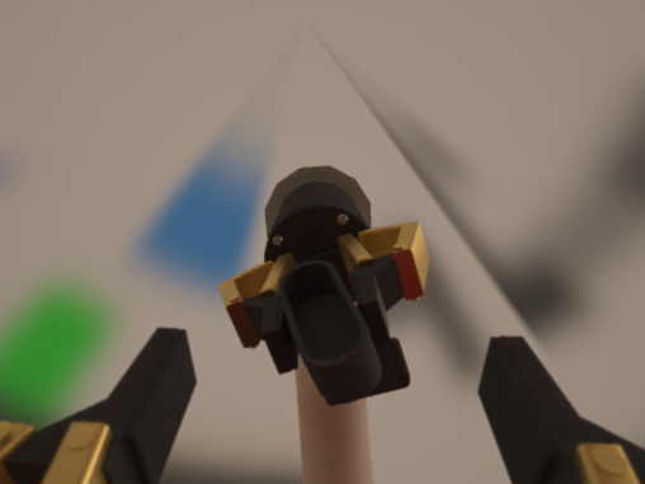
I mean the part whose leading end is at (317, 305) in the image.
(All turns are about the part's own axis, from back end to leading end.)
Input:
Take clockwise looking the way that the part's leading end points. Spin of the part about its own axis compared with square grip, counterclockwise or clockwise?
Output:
Clockwise
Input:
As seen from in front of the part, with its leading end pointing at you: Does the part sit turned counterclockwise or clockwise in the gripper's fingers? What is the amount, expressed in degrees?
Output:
Counterclockwise, 10.3 degrees
